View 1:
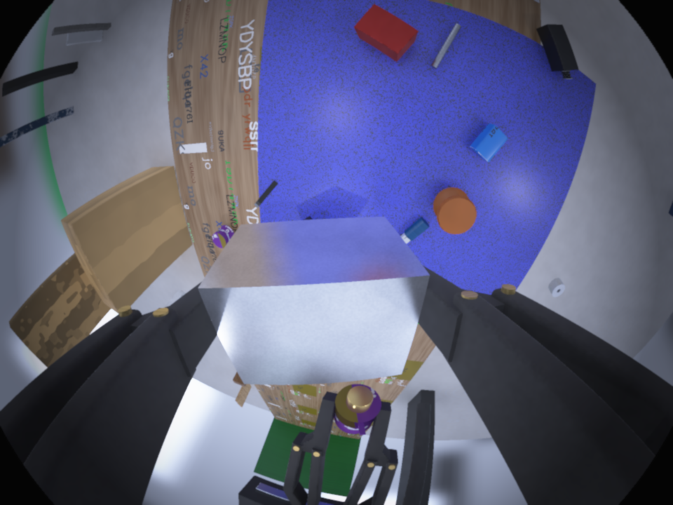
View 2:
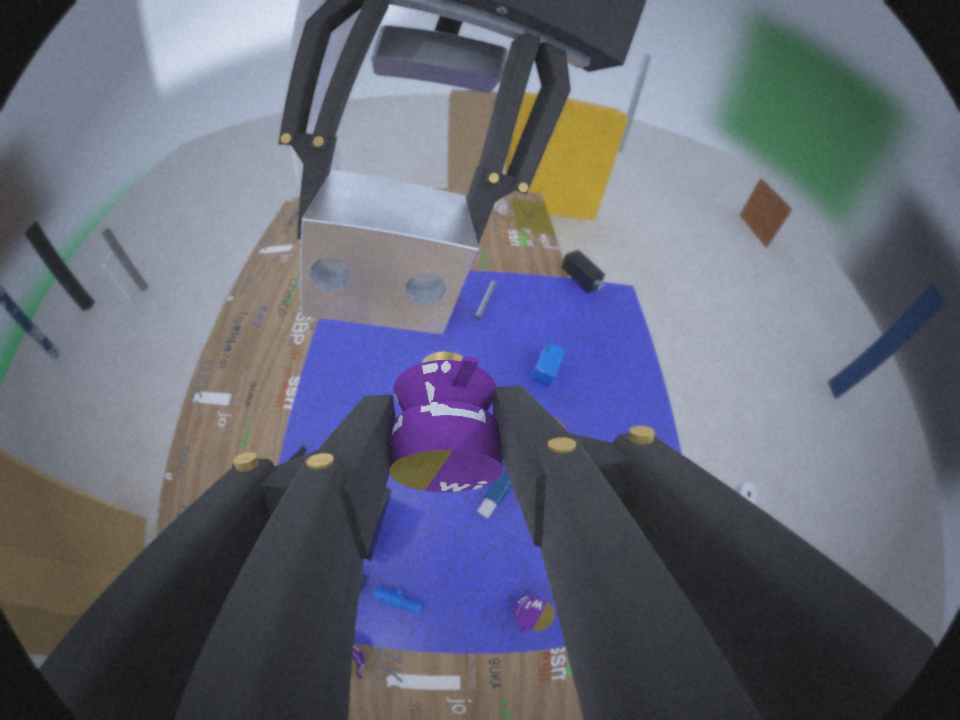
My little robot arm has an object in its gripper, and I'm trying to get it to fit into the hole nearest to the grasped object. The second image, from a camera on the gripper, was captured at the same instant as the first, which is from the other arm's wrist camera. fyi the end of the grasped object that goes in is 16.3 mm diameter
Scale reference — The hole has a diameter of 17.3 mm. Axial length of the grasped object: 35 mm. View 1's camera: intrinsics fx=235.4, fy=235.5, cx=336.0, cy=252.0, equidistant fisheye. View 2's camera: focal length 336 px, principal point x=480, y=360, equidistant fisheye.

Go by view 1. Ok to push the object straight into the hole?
No. Tilt the object's back end 4.5 degrees right and 2.5 degrees away from the camera, pivoting on its tip. Shift the object 4 mm left and 7 mm away from the camera. Then slide it straight in.

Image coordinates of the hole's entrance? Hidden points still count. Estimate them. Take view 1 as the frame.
x=358, y=339

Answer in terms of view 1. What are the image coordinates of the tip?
x=360, y=395

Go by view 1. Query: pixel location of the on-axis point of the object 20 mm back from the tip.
x=356, y=408

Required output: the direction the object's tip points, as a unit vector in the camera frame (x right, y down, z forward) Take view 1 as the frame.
[0.07, -0.89, -0.45]

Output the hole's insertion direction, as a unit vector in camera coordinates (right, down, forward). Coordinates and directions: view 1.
[-0.02, -0.88, -0.47]

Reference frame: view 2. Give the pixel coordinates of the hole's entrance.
x=425, y=289

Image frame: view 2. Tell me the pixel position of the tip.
x=444, y=368

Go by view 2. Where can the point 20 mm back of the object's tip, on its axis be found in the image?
x=445, y=424

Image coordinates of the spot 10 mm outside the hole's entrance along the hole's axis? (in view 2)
x=426, y=305

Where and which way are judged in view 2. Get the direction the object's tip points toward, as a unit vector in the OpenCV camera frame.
[-0.07, -0.75, 0.66]

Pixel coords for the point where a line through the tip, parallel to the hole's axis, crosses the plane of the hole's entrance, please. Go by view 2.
x=436, y=275

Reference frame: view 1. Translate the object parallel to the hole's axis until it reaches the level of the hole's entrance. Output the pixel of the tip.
x=366, y=351
